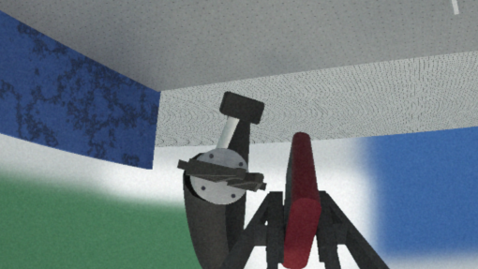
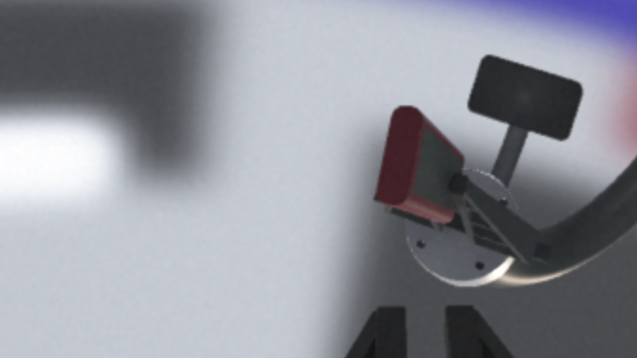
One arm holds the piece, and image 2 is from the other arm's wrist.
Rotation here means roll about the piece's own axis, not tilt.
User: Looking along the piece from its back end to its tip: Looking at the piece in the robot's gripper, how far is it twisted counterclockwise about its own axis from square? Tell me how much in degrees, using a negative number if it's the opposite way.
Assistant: -9

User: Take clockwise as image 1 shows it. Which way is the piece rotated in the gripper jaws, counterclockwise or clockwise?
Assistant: clockwise

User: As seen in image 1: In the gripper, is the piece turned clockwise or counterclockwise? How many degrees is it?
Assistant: clockwise, 9°

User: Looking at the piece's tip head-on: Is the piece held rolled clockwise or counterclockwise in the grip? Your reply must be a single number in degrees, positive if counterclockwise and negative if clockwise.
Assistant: +9
